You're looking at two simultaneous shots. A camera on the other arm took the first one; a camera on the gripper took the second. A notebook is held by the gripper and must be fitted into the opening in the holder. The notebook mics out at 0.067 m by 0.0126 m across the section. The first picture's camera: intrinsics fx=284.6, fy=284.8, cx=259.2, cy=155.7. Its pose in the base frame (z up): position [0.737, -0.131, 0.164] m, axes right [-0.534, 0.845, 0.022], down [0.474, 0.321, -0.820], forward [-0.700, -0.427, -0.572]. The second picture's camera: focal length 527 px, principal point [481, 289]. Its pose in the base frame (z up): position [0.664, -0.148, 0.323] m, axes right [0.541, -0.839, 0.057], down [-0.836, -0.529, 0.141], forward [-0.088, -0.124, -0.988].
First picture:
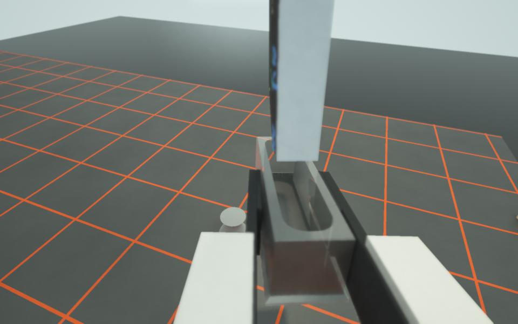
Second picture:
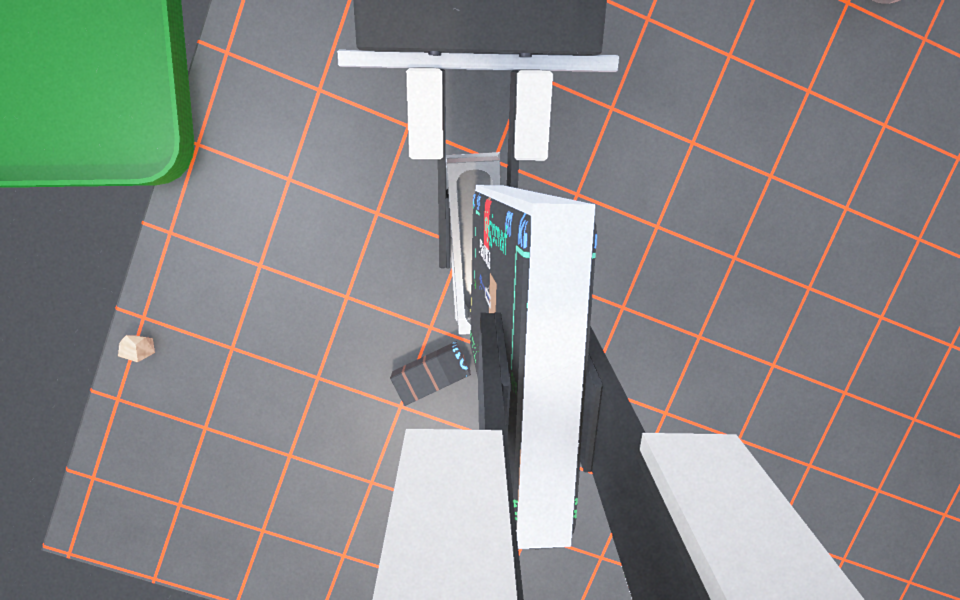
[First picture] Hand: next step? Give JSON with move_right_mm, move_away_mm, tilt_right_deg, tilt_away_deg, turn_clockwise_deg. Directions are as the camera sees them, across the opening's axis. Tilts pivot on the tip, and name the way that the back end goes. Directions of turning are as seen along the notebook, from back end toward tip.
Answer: {"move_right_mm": 3.2, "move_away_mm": -2.1, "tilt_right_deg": 2, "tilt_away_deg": 6, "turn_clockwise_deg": -5}

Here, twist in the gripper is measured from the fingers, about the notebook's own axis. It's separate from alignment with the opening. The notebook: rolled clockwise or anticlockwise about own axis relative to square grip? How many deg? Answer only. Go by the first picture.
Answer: 0 deg
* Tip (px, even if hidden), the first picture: [287, 112]
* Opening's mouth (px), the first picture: [291, 171]
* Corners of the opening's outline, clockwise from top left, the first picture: [263, 138], [294, 139], [339, 230], [285, 231]
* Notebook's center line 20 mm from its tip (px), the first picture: [289, 54]
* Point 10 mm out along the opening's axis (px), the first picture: [293, 148]
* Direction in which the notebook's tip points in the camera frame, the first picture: [0.01, 0.86, 0.51]
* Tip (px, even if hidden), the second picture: [487, 272]
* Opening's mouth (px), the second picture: [478, 252]
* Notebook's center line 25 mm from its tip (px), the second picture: [494, 286]
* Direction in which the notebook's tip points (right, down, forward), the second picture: [-0.09, -0.22, 0.97]
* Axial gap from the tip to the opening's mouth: 22.8 mm
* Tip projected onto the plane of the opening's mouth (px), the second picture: [484, 257]
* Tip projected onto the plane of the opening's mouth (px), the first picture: [283, 168]

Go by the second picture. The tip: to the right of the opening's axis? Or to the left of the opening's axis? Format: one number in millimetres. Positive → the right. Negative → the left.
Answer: 2.8

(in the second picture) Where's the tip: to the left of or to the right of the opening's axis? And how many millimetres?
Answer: Right, 2.8 mm
